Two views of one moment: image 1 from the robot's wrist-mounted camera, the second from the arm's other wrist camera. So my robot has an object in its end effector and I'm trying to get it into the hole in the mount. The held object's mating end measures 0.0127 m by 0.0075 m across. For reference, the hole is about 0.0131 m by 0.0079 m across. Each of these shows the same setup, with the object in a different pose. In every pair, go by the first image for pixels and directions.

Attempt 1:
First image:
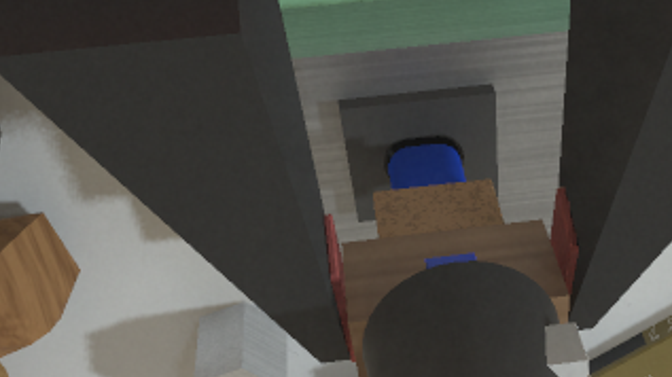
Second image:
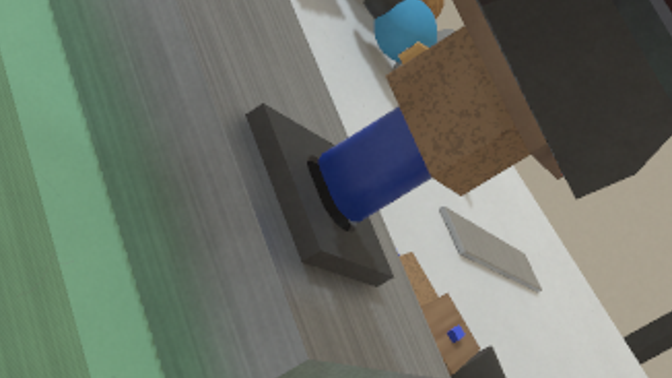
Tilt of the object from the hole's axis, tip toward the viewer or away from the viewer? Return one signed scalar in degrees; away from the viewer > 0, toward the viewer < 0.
0.0
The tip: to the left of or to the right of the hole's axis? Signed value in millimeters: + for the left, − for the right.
0.0
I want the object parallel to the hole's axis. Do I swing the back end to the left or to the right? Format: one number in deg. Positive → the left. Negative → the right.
0.0
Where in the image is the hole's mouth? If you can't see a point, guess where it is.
(423, 160)

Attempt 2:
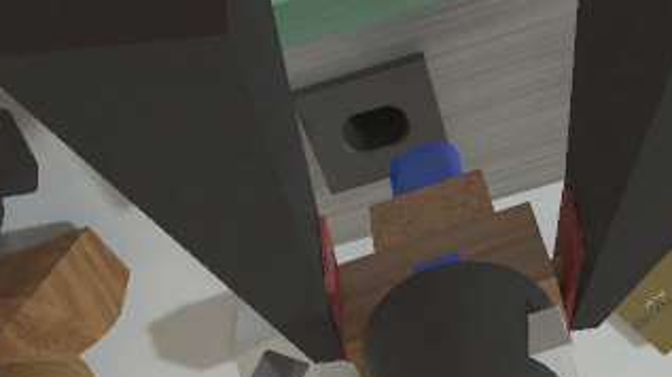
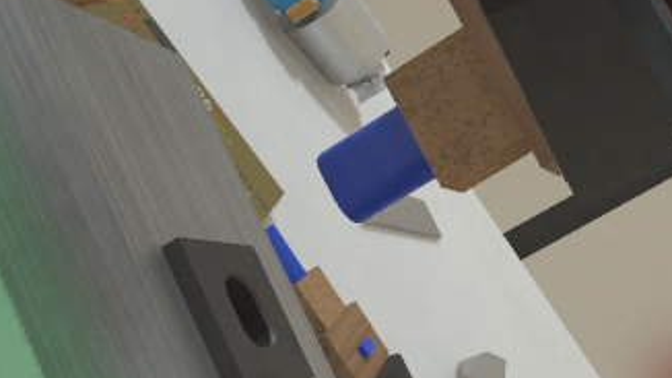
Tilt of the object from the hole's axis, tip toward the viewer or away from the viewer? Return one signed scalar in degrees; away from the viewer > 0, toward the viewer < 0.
2.2
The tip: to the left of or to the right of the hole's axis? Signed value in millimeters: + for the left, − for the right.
-8.0
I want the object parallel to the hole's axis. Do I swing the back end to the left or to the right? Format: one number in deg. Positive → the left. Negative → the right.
0.5
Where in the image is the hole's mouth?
(375, 131)

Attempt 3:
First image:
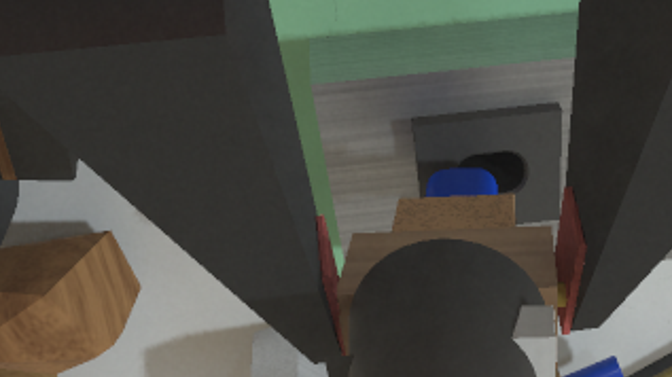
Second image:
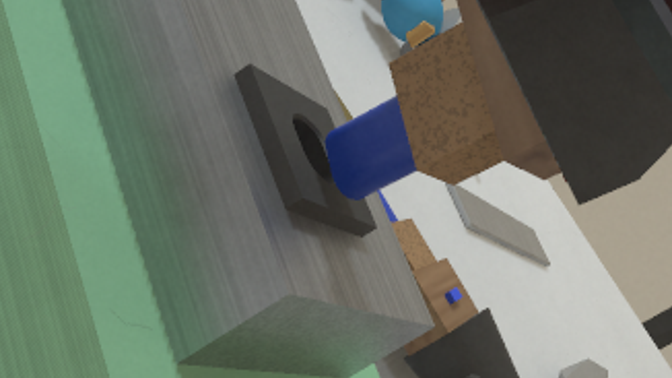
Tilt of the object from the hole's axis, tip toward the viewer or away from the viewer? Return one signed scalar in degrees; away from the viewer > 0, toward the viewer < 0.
7.9
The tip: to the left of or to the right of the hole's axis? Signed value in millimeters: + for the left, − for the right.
5.6
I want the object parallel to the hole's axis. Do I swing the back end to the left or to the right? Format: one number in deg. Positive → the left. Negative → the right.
-7.7
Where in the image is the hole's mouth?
(490, 175)

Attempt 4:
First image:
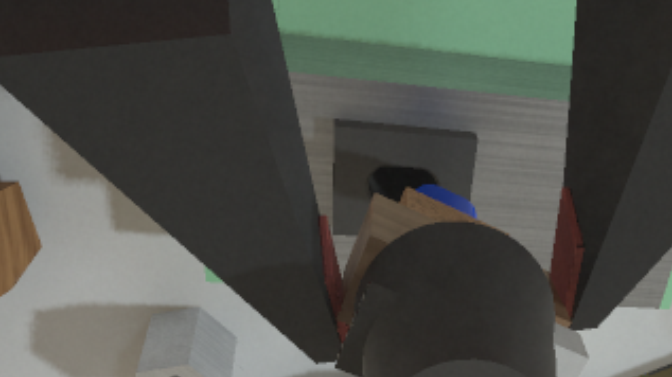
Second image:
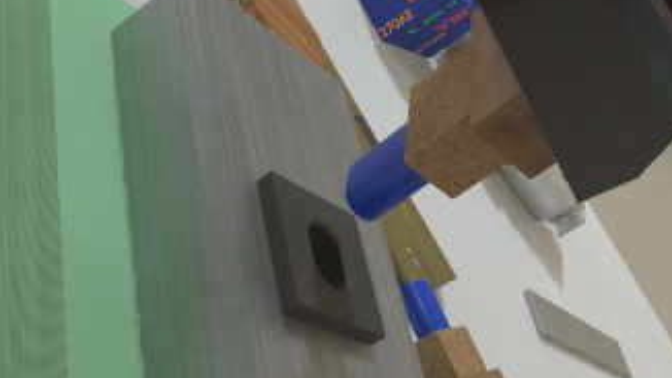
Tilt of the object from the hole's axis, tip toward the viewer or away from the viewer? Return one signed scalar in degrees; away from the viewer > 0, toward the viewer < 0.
9.3
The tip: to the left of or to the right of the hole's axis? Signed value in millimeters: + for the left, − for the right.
-6.8
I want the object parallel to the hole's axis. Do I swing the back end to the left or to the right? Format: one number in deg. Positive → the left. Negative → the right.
-1.9
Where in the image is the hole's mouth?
(403, 188)

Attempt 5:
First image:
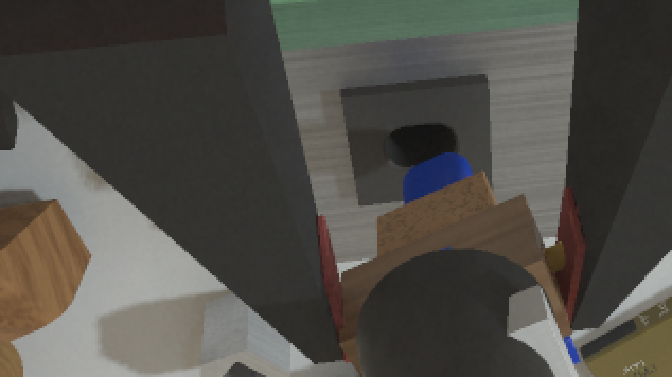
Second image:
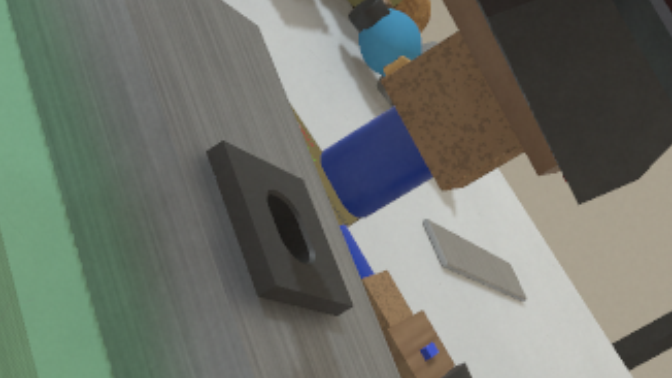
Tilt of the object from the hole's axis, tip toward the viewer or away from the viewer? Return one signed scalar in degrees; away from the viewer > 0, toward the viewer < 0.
4.8
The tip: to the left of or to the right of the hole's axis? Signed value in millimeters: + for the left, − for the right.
-1.6
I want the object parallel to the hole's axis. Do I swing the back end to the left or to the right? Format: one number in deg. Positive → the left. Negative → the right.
-2.5
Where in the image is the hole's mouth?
(421, 147)

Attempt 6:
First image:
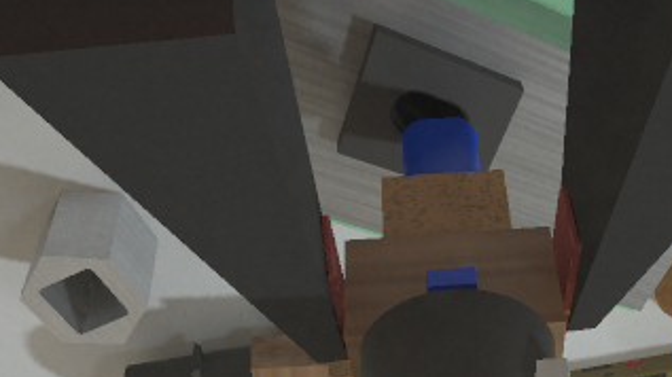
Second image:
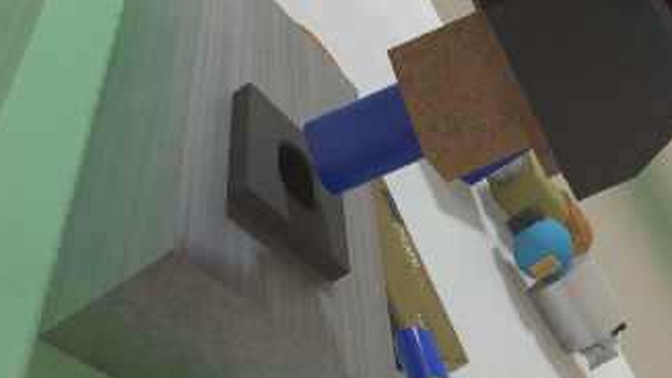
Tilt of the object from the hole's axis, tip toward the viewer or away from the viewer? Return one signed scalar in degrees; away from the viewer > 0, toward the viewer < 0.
-8.4
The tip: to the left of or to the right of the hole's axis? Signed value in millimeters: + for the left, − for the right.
-0.9
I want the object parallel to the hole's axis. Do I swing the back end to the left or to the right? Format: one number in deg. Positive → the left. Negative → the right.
-6.2
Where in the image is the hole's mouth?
(430, 122)
